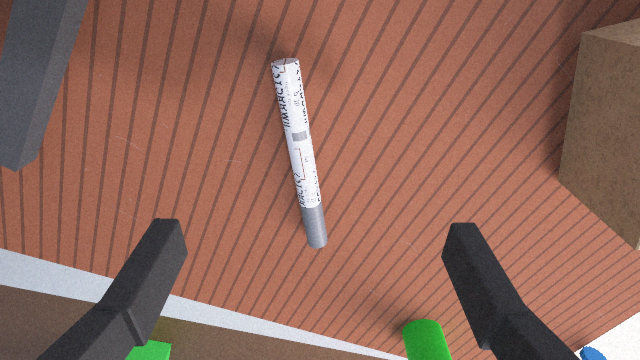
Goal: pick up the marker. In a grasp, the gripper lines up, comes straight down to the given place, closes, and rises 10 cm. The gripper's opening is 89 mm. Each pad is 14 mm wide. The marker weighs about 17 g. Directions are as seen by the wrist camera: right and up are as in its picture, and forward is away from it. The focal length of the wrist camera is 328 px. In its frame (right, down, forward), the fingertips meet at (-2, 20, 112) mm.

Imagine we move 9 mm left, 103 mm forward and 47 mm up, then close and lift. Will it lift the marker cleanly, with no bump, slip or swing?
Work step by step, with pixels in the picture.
Open fingertips: (235, 137) and (371, 139)
Their height above the table: 7 mm
Way in: clear.
The fingers overlap it by 9 mm from their tips.
Width at the pads: 17 mm
Once gripped, the pads press on it head-on.
Weight: about 17 g
Center of mass: (304, 166), 21 mm horizontally from the middle of where it's gripped
The pads can hold that.
Answer: Yes.

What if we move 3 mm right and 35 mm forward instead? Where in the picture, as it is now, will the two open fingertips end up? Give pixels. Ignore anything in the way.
(224, 223) and (423, 226)

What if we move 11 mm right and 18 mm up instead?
(217, 184) and (478, 188)

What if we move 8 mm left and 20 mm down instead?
(162, 295) and (423, 298)

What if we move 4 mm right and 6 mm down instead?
(196, 253) and (456, 257)

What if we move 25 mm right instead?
(258, 236) and (518, 240)

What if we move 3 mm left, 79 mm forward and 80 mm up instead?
(235, 75) and (388, 78)

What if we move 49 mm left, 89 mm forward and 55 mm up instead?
(164, 122) and (309, 124)

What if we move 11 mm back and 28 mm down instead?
(169, 335) and (459, 338)
